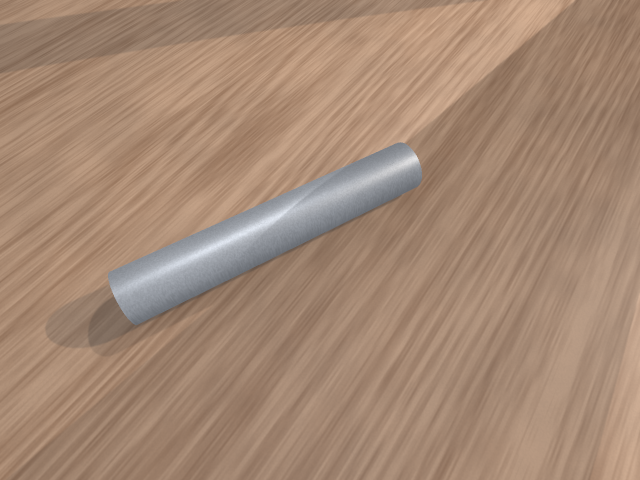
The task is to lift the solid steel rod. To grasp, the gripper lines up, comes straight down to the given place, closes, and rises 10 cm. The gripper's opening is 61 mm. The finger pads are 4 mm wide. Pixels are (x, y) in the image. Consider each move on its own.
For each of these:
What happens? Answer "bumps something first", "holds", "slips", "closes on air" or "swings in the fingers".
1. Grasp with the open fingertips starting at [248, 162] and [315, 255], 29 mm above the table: closes on air
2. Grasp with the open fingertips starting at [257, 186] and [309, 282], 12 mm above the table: holds
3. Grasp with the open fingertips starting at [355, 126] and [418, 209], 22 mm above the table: slips
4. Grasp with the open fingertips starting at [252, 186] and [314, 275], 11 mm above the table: holds
